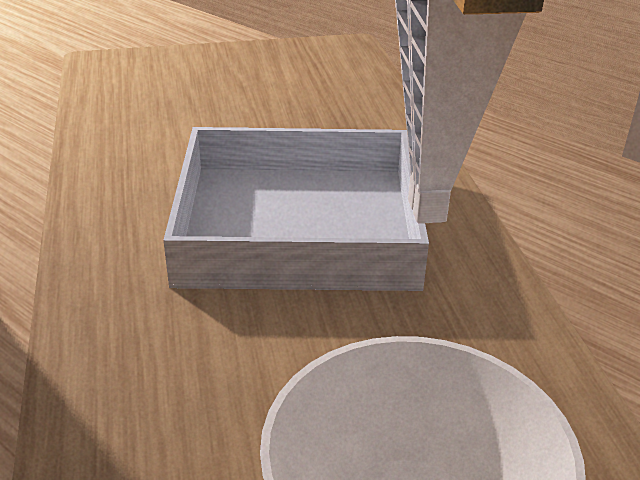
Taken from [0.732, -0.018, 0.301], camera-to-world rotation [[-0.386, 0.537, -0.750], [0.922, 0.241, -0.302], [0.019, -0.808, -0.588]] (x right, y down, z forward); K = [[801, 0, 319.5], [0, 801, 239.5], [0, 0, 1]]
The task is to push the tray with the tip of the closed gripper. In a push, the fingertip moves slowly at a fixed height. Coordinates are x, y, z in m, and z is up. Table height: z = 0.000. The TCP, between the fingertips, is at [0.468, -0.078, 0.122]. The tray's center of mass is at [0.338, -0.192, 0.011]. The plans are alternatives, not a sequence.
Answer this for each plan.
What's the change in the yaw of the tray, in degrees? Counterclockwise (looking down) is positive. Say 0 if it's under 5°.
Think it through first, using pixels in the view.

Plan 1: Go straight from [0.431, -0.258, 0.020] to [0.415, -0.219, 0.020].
Center of mass: [298, 210]
Path: [128, 252] to [201, 253]
Looking along the push, its line passes 0.060 m right of the center of mass.
Pushing on the right turns it counterclockwise.
Answer: 9

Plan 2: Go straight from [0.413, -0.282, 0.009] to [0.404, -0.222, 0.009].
Center of mass: [298, 210]
Path: [114, 241] to [207, 258]
Looking along the push, its line passes 0.061 m right of the center of mass.
Pushing on the right turns it counterclockwise.
Answer: 12

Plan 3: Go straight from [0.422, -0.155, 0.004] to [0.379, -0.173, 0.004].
Center of mass: [298, 210]
Path: [298, 311] to [299, 260]
Looking along the push, its line passes 0.001 m right of the center of mass.
That leaves almost no lever to turn it.
Answer: 0
